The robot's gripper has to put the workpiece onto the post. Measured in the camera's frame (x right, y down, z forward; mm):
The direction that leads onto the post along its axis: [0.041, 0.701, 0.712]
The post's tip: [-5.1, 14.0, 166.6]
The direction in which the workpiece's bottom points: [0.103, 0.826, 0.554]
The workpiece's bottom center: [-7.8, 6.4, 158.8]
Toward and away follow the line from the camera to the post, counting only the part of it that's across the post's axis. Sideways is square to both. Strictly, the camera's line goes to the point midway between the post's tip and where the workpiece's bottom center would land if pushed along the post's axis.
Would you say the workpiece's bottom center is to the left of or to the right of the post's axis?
Left
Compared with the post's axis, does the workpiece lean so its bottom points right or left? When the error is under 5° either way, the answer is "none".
none
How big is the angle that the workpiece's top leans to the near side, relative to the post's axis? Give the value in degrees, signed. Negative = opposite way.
-12
